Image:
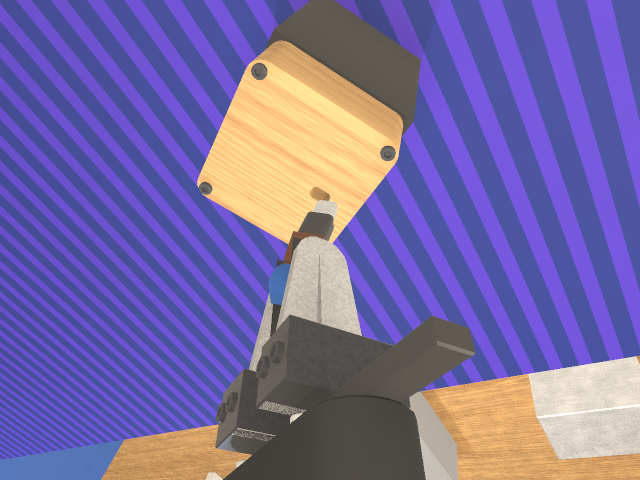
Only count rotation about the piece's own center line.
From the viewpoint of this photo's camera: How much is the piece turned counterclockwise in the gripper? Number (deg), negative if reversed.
31

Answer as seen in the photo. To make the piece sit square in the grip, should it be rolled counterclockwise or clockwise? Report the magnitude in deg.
31 deg clockwise

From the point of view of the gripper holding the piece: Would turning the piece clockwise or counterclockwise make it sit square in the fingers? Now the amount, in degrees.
31 deg clockwise
